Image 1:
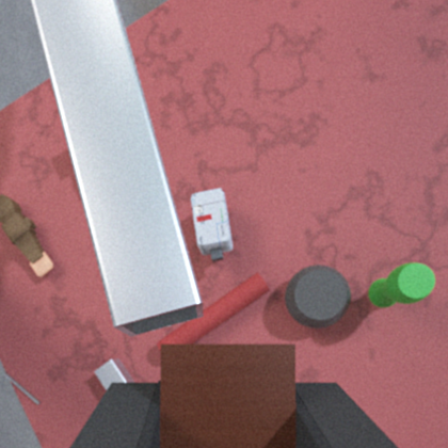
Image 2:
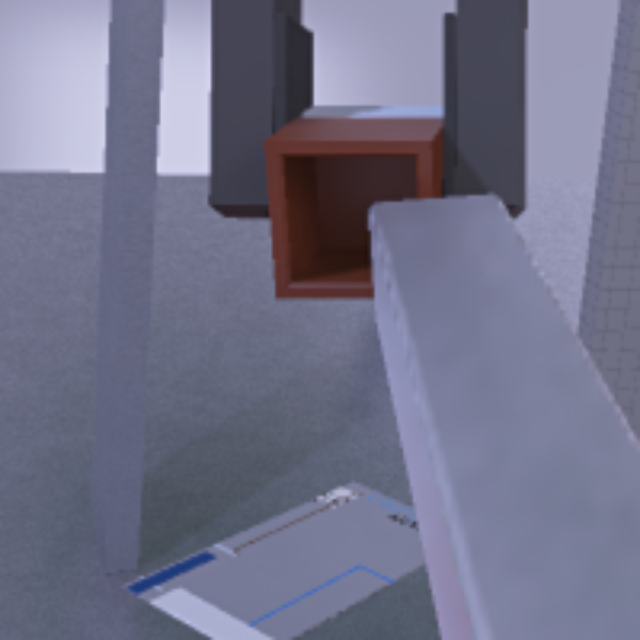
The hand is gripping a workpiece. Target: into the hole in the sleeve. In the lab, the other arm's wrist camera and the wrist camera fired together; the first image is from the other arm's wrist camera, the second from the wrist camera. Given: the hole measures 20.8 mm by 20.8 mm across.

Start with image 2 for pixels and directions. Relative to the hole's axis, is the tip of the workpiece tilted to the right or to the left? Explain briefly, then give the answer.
Tip at (438, 259)
50 mm back along its center line: (492, 407)
If it were straight, that would be at (373, 388)
The difference has a component of 115.1 px to the right
At about 8.6 px/mm, that's 115.1 / 8.6 = 13.4 mm
Its rear end leans asin(13.4 / 50) = 16° that way, so its tip points to the left
Answer: left
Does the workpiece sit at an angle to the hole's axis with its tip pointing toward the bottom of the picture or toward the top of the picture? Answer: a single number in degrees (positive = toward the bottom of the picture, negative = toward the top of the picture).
-4
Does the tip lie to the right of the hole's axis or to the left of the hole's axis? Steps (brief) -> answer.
Tip at (438, 259), hole at (352, 221)
Gap along the axis ≈ 5.8 mm
Pushed straight in, it lands at (443, 249)
Its miss has a component of 90.5 px to the right
Scale that way ≈ 6.32 px/mm
Offset = 90.5 / 6.32 = 14.3 mm
Answer: right
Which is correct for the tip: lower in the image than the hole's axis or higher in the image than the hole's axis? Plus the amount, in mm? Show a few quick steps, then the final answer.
Tip at (438, 259), hole at (352, 221)
Gap along the axis ≈ 5.8 mm
Pushed straight in, it lands at (443, 249)
Its miss has a component of 27.8 px toward the bottom of the picture
Scale that way ≈ 6.08 px/mm
Offset = 27.8 / 6.08 = 4.6 mm
Answer: lower, 4.6 mm
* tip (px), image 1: (163, 321)
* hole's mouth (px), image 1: (223, 345)
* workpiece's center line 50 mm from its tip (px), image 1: (112, 133)
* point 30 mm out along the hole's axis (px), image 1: (223, 214)
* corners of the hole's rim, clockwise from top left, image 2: (281, 157), (415, 157), (420, 284), (290, 284)
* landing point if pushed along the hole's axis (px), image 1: (163, 345)
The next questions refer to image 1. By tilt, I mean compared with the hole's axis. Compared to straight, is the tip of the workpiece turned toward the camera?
Yes
